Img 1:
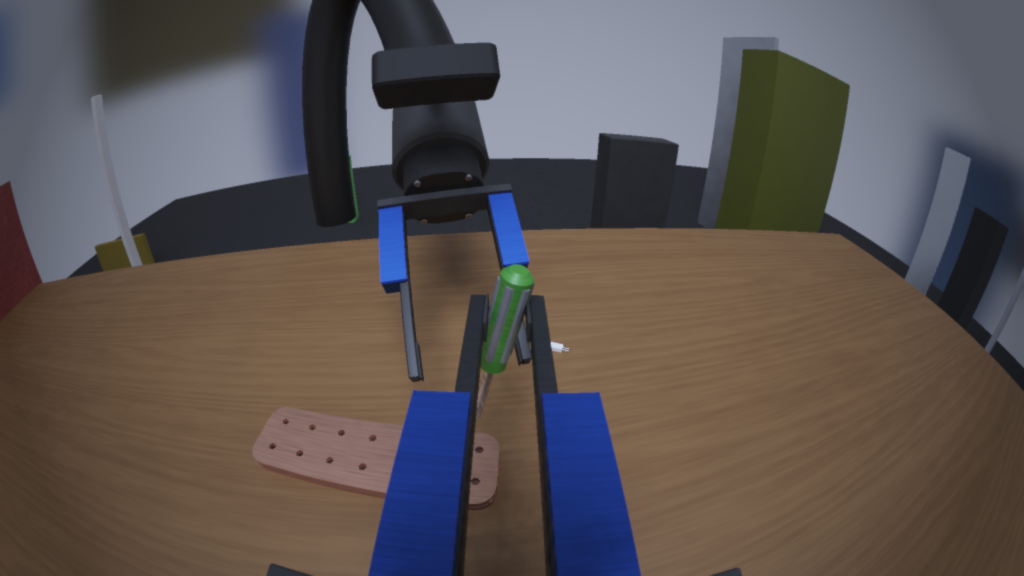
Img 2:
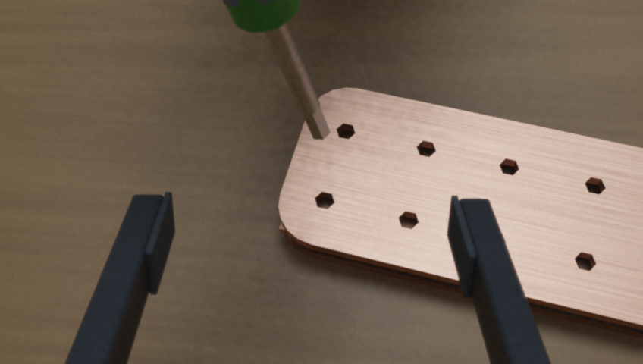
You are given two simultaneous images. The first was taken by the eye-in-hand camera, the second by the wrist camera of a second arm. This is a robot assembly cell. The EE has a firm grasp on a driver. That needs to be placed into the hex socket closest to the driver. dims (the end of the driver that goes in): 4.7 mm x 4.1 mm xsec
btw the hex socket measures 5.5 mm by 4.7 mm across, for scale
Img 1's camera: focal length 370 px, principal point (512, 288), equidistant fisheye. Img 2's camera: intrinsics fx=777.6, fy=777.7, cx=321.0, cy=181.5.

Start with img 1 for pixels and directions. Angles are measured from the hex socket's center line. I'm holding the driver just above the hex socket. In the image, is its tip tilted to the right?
No
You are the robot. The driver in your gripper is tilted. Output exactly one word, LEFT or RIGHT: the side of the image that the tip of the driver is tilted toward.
LEFT
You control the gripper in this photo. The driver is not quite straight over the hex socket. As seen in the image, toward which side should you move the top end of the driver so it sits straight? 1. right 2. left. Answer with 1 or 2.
2
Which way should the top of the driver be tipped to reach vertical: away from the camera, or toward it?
away
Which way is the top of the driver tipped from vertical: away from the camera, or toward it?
toward
